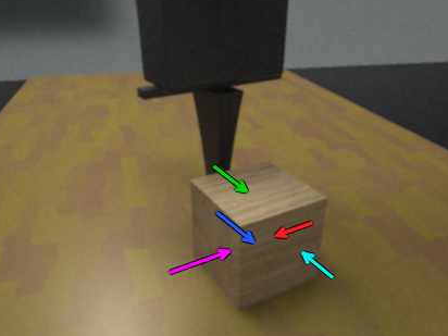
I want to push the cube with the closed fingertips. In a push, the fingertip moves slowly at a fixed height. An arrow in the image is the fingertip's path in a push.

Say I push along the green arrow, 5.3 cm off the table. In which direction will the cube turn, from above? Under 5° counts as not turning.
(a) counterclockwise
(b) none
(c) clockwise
b
